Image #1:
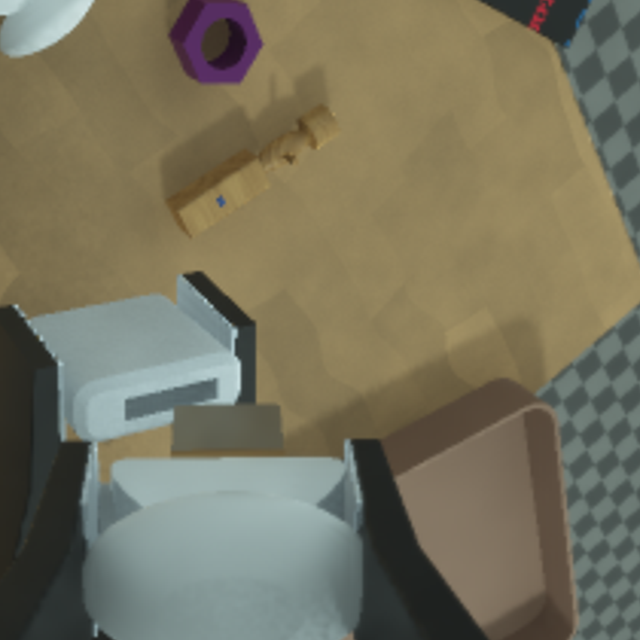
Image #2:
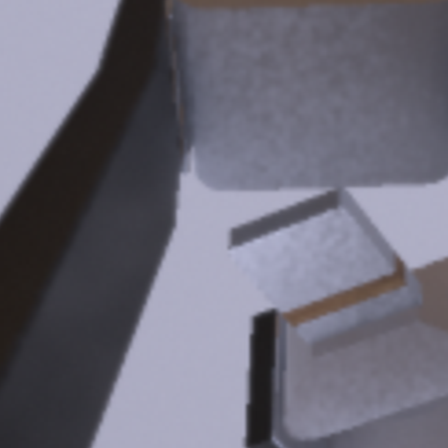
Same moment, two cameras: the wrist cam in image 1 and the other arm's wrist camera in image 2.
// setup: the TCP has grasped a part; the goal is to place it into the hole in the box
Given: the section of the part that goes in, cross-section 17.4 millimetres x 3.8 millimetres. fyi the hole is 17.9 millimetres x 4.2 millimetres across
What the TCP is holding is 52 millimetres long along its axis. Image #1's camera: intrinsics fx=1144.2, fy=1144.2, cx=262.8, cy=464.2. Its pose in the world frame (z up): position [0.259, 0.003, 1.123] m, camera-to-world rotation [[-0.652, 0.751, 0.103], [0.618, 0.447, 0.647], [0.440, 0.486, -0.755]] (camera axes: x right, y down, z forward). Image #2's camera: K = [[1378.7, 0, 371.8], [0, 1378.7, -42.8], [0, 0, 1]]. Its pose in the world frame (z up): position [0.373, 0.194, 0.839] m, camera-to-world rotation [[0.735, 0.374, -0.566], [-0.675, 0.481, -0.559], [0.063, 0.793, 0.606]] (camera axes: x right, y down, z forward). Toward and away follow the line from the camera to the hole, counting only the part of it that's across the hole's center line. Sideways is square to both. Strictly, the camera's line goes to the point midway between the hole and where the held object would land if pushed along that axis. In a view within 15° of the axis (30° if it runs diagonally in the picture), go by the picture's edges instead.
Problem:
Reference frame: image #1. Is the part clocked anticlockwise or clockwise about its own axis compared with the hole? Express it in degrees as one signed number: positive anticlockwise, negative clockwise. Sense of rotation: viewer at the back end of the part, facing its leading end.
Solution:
+0.9
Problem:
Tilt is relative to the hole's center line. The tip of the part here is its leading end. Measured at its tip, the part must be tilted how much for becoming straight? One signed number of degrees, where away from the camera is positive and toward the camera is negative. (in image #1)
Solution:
-17.5°
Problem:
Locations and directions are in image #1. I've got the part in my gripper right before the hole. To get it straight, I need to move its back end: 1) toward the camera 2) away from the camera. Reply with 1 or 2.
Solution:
2
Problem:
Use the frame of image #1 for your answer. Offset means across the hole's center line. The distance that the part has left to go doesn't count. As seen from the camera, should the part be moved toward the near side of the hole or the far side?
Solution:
near
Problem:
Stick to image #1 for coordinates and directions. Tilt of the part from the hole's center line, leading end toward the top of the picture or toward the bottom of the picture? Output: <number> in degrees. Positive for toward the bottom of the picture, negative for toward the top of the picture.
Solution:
-21.5
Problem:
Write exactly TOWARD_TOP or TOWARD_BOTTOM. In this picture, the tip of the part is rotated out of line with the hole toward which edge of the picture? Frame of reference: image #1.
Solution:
TOWARD_TOP
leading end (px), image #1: x=227, y=413
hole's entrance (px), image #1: x=172, y=398
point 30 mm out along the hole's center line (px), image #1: x=257, y=482
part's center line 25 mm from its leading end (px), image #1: x=228, y=499
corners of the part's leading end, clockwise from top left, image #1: x=176, y=404, x=277, y=404, x=276, y=422, x=177, y=423
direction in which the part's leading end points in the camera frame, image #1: [-0.03, -0.54, 0.84]
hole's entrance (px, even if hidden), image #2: x=313, y=162
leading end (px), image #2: x=284, y=218
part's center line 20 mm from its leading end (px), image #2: x=356, y=305
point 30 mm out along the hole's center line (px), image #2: x=320, y=318
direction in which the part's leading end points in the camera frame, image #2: [-0.46, -0.70, -0.54]
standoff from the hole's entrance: 12.3 mm
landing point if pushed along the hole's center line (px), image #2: x=279, y=151
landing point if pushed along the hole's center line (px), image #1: x=193, y=382
